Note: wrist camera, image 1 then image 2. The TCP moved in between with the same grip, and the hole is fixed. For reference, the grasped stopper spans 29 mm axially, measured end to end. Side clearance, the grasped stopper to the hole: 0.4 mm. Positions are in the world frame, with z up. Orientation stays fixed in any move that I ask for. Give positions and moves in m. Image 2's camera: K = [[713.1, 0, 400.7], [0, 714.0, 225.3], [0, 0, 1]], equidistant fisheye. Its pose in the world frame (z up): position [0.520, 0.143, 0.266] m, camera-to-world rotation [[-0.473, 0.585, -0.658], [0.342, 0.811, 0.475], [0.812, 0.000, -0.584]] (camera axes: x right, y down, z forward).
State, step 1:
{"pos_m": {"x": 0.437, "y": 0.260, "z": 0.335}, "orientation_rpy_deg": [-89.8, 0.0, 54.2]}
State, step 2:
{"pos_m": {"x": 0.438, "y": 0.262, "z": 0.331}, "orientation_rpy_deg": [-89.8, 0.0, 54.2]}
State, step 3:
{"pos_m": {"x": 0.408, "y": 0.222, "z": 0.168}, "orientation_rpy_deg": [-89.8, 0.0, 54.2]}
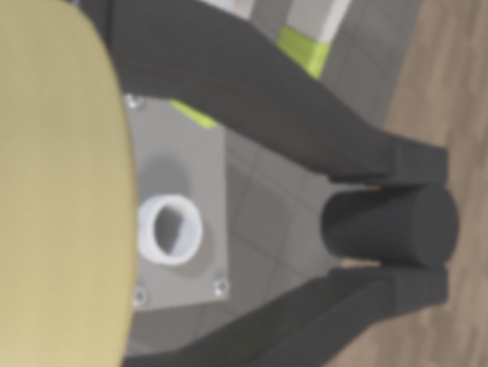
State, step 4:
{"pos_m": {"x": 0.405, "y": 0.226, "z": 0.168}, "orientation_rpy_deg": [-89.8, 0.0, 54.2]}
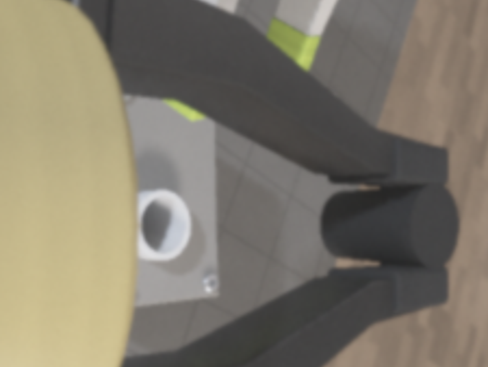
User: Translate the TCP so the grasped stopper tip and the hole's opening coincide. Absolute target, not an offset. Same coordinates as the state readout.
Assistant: {"x": 0.401, "y": 0.229, "z": 0.084}
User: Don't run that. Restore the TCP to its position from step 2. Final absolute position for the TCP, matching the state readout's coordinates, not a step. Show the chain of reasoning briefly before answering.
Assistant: Now at {"x": 0.405, "y": 0.226, "z": 0.168}
Move by {"x": 0.033, "y": 0.036, "z": 0.163}
x: 0.405 + 0.033 = 0.438
y: 0.226 + 0.036 = 0.262
z: 0.168 + 0.163 = 0.331
Final answer: {"x": 0.438, "y": 0.262, "z": 0.331}
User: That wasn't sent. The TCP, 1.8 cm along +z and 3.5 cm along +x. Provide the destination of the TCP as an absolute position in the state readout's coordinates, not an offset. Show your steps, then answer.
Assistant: Now at {"x": 0.405, "y": 0.226, "z": 0.168}
Move by {"x": 0.035, "y": 0.000, "z": 0.018}
x: 0.405 + 0.035 = 0.440
y: 0.226 + 0.000 = 0.226
z: 0.168 + 0.018 = 0.186
Final answer: {"x": 0.440, "y": 0.226, "z": 0.186}
